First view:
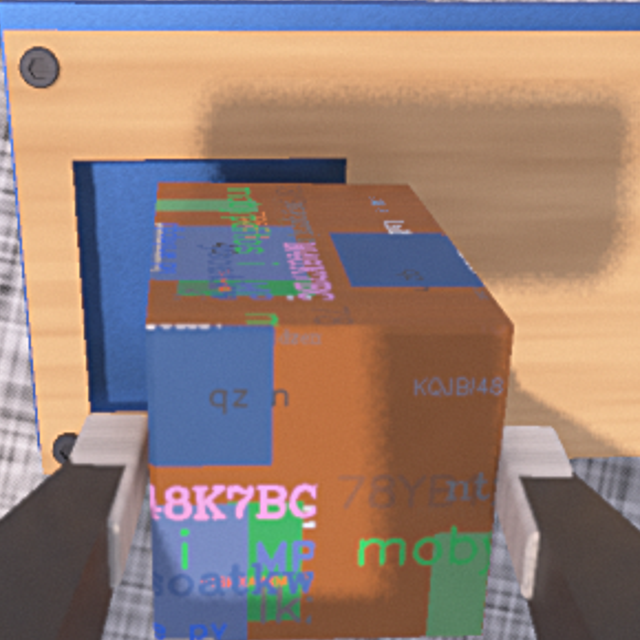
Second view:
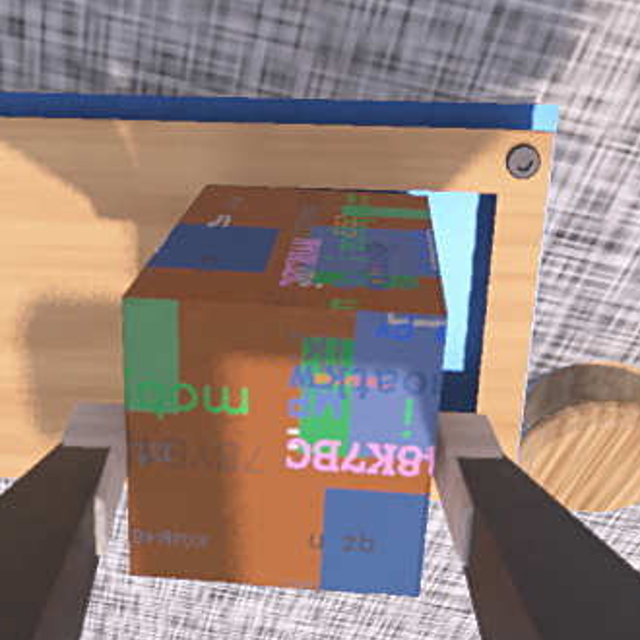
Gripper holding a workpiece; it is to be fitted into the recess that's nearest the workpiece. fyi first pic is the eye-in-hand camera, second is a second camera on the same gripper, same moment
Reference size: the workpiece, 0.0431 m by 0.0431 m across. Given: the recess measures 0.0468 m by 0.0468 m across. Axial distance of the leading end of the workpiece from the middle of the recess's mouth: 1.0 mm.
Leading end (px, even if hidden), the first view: (281,302)
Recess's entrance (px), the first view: (213,291)
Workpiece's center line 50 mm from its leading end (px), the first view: (306,409)
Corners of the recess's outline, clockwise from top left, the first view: (71,159), (347,157), (341,409), (89,416)
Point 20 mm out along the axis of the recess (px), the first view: (216,327)
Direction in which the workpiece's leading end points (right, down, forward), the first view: [-0.09, -0.42, 0.90]
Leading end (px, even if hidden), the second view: (311,295)
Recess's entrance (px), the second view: (370,305)
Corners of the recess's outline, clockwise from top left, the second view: (256,186), (498,193), (476,416), (256,406)
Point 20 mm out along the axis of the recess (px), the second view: (369,337)
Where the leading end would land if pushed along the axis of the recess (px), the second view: (311,294)
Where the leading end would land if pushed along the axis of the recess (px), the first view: (281,301)

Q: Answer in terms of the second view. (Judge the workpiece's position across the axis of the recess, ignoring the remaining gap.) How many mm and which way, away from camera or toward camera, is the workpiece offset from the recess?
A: 1.0 mm toward the camera.

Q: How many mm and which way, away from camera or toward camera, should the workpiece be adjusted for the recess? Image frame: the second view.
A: 1.0 mm away from the camera.

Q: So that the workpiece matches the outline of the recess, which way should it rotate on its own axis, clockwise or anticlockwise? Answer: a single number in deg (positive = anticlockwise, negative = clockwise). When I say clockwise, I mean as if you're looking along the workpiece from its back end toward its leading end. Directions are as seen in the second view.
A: 1

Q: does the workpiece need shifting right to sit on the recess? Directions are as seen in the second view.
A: yes

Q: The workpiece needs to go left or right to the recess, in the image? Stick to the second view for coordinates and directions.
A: Right

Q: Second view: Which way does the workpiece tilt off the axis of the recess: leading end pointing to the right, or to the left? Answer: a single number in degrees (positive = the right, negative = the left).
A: 0

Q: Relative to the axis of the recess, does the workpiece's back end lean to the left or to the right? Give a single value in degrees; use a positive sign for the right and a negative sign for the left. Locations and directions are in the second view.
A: 0
